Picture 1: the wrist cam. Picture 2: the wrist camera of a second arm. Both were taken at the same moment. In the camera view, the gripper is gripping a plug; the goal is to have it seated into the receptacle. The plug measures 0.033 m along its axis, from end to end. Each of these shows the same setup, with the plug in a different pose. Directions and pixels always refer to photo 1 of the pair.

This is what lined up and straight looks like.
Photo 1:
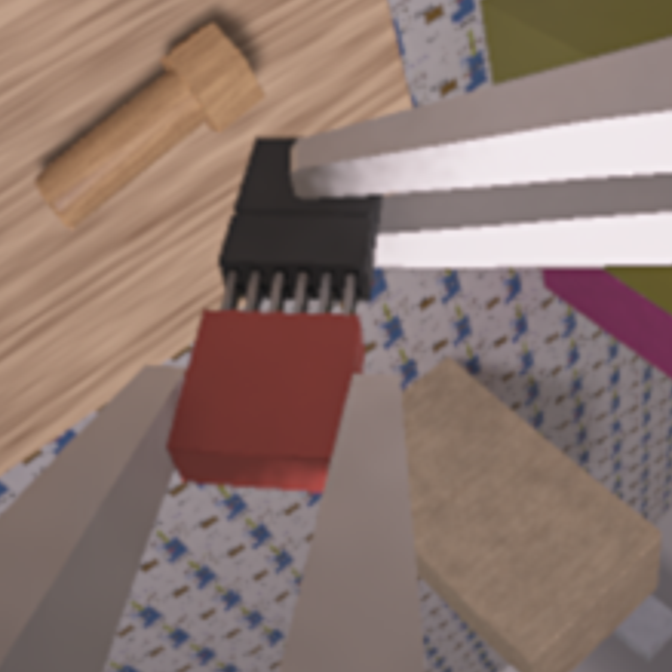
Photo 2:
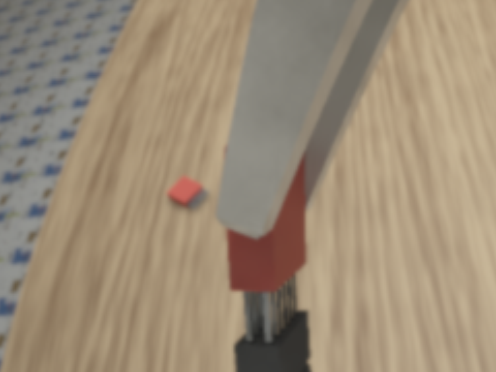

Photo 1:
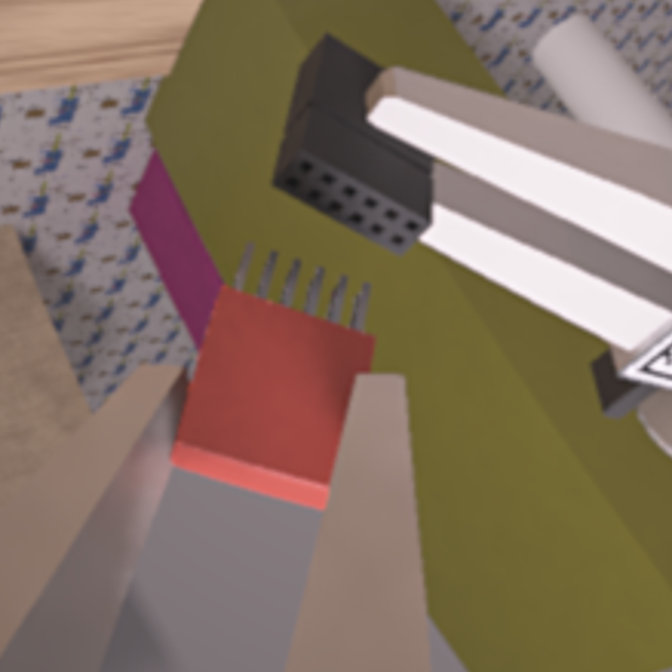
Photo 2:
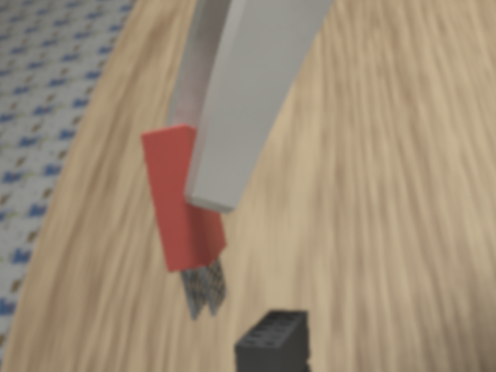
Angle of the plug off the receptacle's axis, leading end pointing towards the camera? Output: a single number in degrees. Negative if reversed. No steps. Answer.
+9.1

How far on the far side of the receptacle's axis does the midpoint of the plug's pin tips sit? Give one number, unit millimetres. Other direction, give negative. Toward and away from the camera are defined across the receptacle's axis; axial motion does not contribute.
+11

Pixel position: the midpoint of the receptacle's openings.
(352, 205)

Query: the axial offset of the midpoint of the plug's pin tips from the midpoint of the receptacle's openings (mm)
3

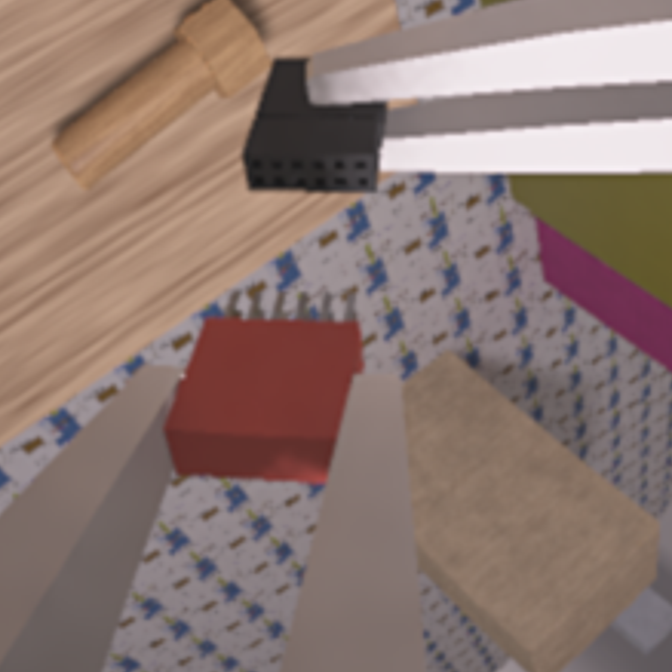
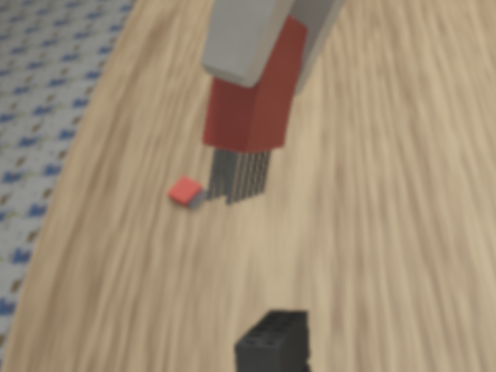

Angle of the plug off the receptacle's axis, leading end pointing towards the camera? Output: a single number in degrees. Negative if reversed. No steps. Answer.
-11.6

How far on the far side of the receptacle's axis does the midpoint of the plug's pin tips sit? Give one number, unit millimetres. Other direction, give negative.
+5

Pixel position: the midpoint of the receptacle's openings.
(308, 173)

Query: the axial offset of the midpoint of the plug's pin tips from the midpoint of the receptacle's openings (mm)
24

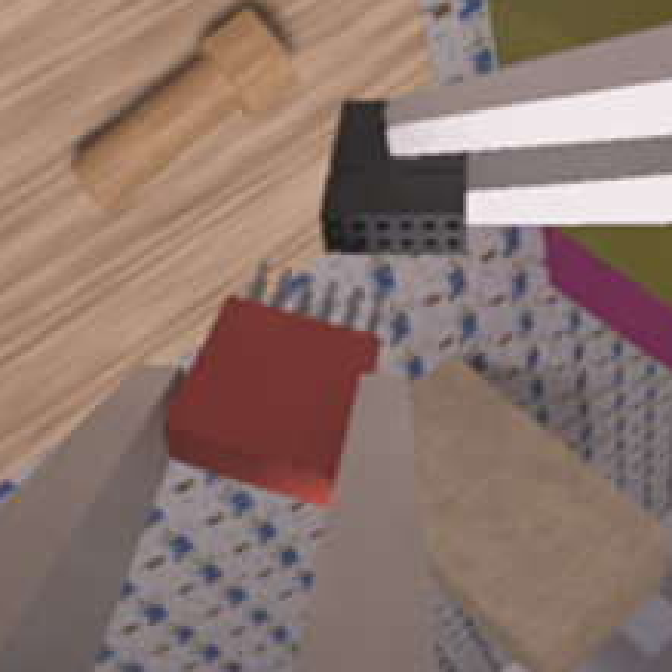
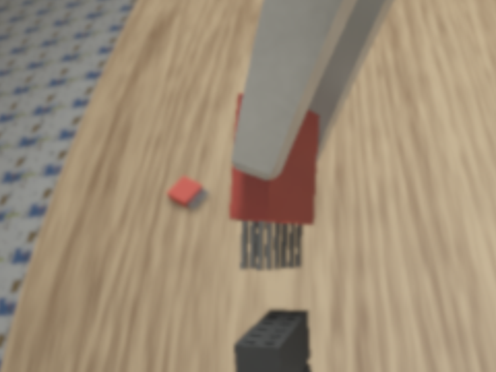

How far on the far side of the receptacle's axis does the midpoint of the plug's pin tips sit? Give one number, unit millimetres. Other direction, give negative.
+5

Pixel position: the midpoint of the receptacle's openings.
(394, 235)

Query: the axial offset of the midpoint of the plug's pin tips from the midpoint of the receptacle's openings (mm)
9
